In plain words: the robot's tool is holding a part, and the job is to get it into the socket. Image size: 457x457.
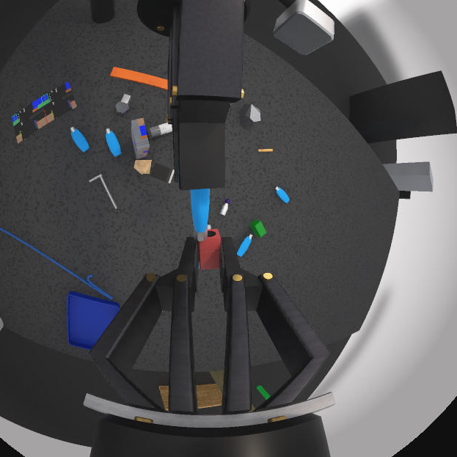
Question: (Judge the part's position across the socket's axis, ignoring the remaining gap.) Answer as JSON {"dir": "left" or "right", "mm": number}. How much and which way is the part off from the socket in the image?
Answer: {"dir": "left", "mm": 5.1}

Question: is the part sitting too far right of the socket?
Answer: no

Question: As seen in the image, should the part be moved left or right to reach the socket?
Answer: Right

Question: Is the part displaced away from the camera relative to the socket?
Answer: No

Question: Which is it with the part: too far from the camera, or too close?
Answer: Too close to the camera, 6.6 mm.

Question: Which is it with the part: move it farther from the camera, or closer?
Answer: Move it farther from the camera, 6.6 mm.
